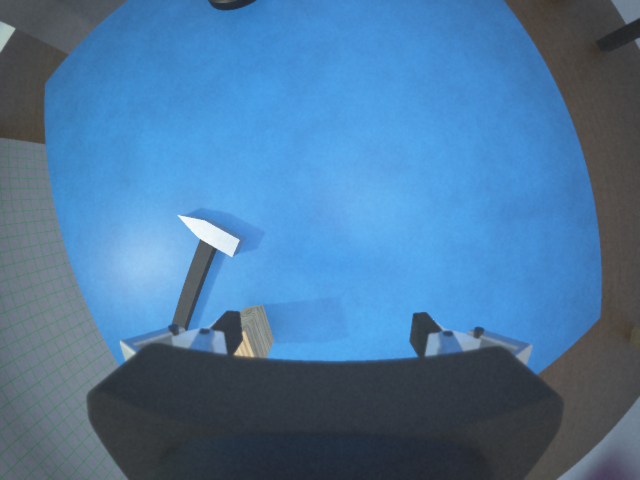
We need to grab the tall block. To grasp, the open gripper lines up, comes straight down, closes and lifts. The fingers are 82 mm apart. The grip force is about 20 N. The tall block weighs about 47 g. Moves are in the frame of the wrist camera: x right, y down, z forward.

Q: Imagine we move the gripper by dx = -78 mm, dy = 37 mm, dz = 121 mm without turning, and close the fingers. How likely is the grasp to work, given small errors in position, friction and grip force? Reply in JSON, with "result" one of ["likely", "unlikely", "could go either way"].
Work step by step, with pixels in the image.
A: Open fingertips: [206, 318] and [284, 324]
Their height above the table: 48 mm
Way in: clear.
The fingers overlap it by 21 mm from their tips.
Width at the pads: 24 mm
Once gripped, the pads press on it about 5° from head-on.
Weight: about 47 g
Center of mass: [251, 337], 23 mm horizontally from the middle of where it's gripped
The pads can hold that.
Answer: {"result": "likely"}

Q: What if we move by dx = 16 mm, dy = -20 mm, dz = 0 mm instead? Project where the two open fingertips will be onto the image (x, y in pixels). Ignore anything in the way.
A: [272, 286] and [442, 285]

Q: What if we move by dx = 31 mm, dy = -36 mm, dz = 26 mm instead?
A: [306, 250] and [445, 250]
